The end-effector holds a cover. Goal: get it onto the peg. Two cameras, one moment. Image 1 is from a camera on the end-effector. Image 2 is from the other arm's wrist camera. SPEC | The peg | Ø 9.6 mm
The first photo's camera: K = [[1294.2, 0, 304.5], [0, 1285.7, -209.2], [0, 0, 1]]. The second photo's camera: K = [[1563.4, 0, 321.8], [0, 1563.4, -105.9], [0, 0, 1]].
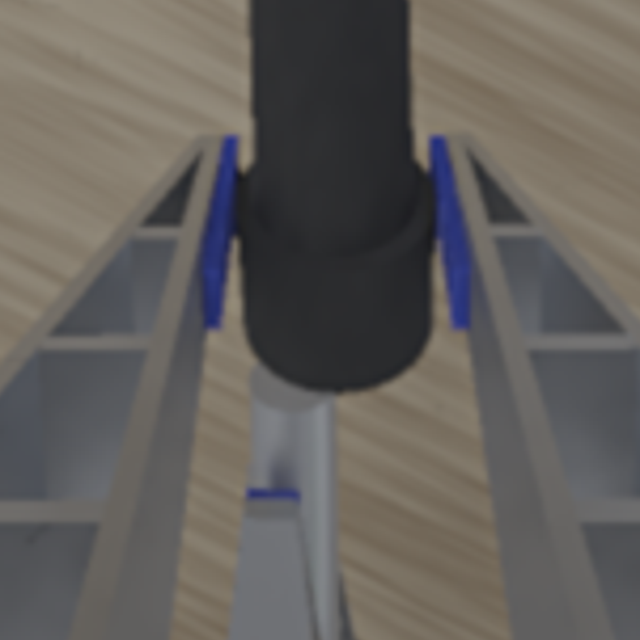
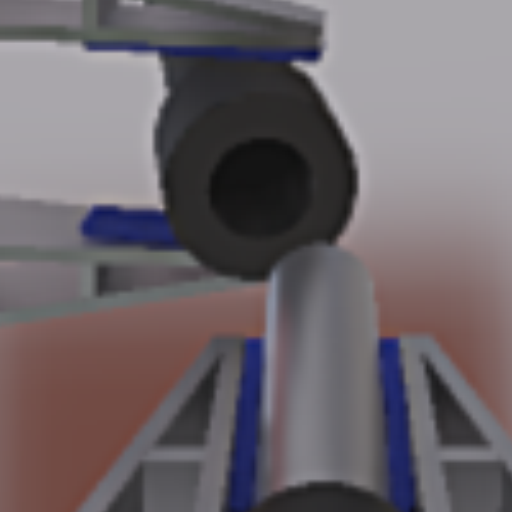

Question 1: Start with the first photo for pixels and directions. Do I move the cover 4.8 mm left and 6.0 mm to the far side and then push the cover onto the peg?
Not yet. Swing the cover's tail end 9° to the far side, pivoting on its leading end. Then make that move, and slide it straight on.
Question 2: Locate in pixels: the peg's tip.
(293, 379)
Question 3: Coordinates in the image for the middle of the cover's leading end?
(338, 316)
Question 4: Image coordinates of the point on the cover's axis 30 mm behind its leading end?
(331, 74)
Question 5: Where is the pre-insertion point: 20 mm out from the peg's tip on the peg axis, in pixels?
(289, 219)
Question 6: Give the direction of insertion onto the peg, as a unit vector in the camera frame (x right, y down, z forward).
[0.01, 0.96, 0.28]
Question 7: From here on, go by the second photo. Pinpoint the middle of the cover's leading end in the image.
(261, 188)
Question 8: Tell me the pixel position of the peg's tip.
(320, 294)
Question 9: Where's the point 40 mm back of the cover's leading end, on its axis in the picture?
(222, 75)
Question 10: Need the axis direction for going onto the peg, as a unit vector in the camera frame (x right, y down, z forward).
[0.01, 0.18, -0.98]
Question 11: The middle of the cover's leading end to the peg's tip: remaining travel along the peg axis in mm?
12.8 mm
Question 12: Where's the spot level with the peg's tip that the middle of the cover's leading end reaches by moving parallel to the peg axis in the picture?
(256, 240)
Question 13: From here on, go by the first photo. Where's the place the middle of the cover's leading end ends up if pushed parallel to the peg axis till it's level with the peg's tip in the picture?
(339, 420)
